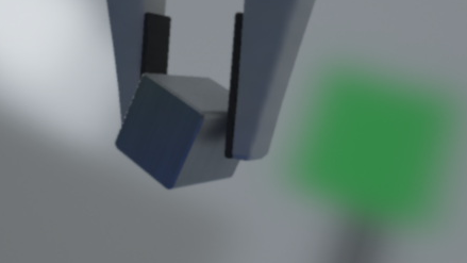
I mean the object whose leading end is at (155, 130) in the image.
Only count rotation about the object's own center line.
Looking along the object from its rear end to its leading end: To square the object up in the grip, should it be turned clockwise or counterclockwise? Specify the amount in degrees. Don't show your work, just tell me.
clockwise, 23.9°
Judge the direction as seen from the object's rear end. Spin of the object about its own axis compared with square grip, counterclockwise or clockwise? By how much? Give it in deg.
counterclockwise, 23.9°
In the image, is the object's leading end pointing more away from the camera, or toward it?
toward
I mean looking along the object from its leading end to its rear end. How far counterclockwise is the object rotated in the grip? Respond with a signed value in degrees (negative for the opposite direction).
-23.9
